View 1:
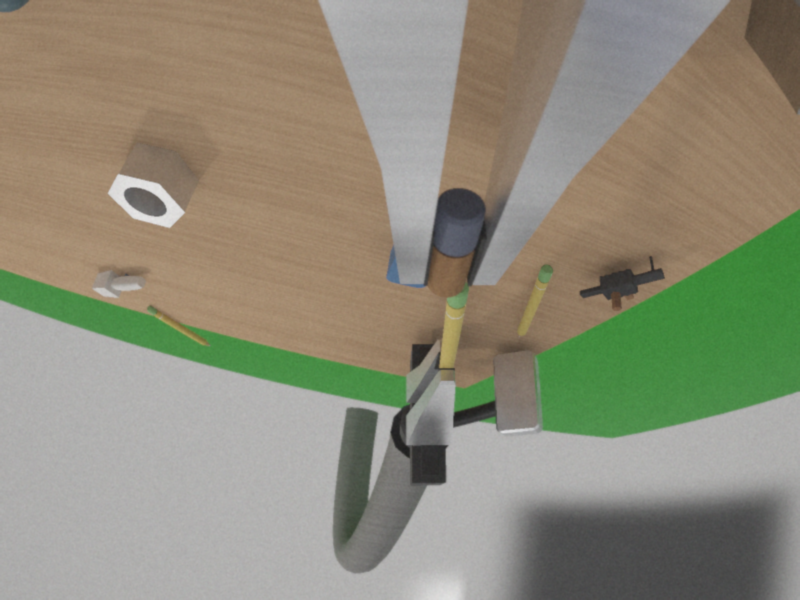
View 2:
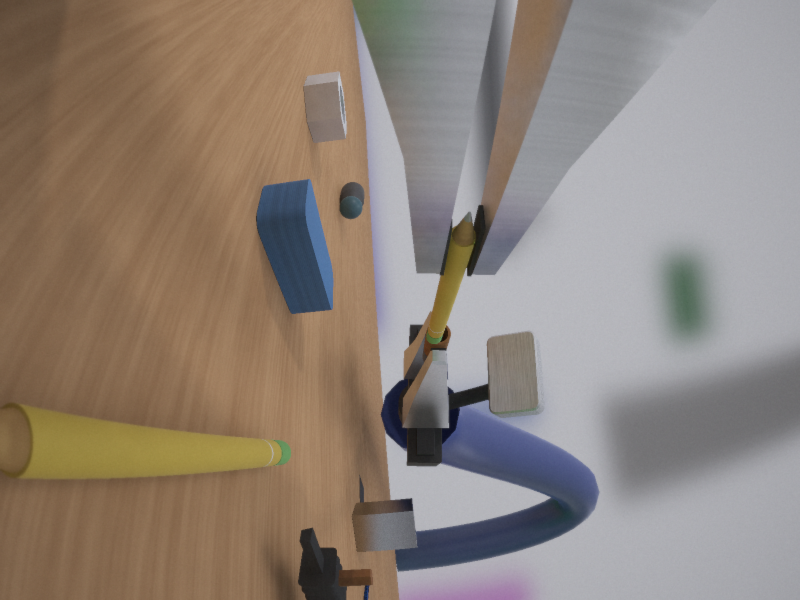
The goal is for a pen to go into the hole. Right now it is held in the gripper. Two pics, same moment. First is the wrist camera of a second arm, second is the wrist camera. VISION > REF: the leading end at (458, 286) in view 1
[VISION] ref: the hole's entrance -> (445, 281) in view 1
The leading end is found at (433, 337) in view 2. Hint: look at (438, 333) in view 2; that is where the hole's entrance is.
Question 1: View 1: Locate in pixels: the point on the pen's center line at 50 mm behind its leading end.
(450, 342)
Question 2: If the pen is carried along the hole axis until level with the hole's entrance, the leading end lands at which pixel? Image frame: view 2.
(432, 344)
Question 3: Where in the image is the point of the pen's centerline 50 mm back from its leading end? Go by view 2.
(446, 295)
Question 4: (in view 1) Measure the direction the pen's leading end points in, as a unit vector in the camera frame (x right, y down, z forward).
[-0.05, -0.47, -0.88]
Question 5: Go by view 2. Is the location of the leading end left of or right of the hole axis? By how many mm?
left, 1.8 mm
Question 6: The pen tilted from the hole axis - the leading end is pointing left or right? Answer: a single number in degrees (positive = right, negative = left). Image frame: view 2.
-1
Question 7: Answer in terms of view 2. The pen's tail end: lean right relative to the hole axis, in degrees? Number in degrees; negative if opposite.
1
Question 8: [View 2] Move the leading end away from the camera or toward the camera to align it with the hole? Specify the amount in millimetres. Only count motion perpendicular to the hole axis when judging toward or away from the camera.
away, 6.2 mm
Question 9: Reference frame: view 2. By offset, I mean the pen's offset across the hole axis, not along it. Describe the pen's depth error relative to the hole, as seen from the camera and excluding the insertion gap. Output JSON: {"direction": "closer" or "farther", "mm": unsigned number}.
{"direction": "closer", "mm": 6.2}
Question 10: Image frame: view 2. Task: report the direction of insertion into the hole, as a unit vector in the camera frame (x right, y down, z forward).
[0.00, 0.43, 0.90]
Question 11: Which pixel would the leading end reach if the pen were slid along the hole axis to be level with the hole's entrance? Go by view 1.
(462, 273)
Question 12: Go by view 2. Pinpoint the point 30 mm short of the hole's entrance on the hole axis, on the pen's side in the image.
(444, 307)
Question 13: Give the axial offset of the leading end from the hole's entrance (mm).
9.0 mm
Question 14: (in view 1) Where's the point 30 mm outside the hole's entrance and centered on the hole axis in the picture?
(436, 320)
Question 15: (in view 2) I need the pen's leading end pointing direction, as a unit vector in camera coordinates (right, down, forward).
[-0.01, 0.38, 0.93]
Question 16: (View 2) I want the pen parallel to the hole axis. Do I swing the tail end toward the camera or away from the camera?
away
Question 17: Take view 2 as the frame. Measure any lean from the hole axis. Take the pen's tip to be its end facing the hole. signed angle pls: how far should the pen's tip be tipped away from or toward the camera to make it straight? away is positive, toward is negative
-3°
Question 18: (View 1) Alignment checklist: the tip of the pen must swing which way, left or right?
right
